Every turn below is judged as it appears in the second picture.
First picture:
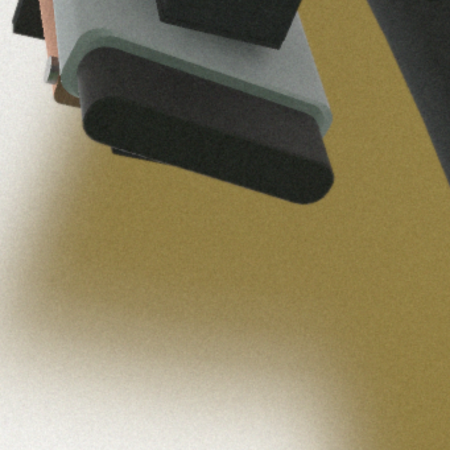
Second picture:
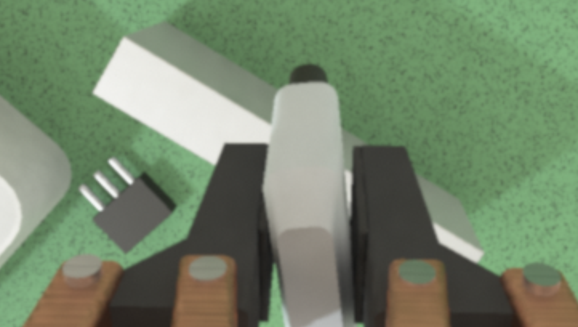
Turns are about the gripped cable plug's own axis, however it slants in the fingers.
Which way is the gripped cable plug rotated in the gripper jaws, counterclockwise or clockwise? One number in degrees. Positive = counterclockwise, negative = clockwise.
7

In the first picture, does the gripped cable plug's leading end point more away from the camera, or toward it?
Toward
